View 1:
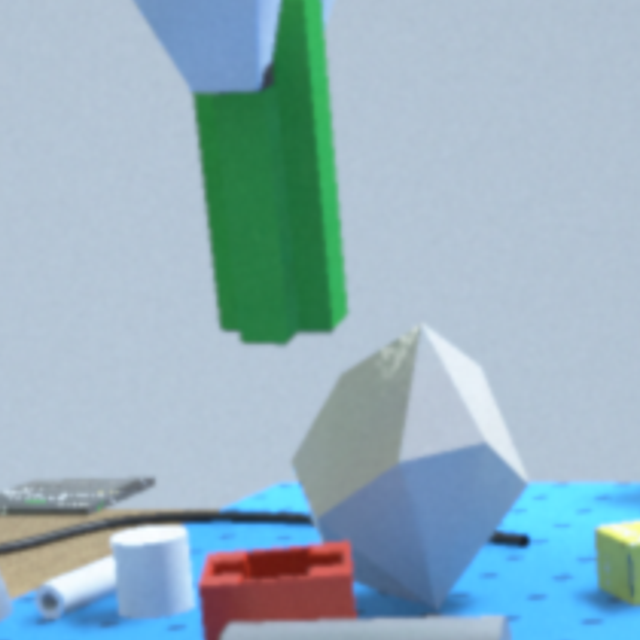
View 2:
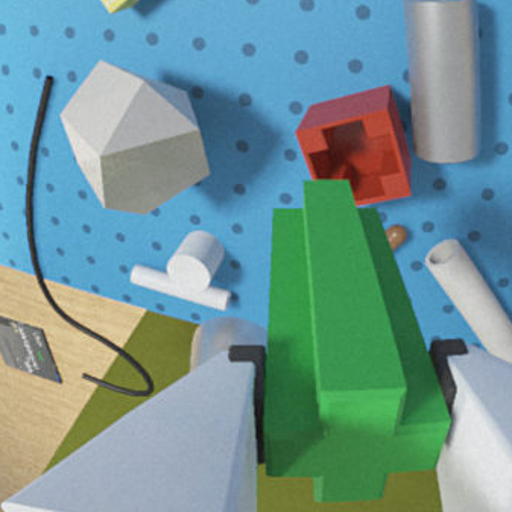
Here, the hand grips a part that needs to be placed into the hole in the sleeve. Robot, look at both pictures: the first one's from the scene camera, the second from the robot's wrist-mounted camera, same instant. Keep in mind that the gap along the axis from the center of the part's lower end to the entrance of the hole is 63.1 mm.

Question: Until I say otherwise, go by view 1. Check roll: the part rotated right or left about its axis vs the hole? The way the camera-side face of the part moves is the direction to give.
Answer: left

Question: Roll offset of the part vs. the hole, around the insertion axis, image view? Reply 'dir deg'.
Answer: cw 19

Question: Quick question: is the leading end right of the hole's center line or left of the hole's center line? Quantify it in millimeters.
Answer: right, 8.1 mm

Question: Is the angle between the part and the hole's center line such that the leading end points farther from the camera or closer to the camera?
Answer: farther

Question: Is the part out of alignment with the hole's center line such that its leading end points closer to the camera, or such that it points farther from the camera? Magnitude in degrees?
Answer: farther, 14°
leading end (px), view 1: (284, 325)
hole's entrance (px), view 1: (276, 562)
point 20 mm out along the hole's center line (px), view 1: (269, 489)
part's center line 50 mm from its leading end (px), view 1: (265, 137)
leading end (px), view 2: (324, 225)
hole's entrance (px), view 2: (353, 163)
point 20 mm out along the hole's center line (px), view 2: (348, 185)
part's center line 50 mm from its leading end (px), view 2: (339, 327)
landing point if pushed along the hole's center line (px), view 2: (347, 146)
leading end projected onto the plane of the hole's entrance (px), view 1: (306, 560)

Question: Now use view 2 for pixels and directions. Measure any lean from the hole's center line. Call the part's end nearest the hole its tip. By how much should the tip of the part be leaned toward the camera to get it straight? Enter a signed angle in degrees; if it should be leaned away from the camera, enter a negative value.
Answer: 7°

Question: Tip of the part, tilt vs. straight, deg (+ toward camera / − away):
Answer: -7°
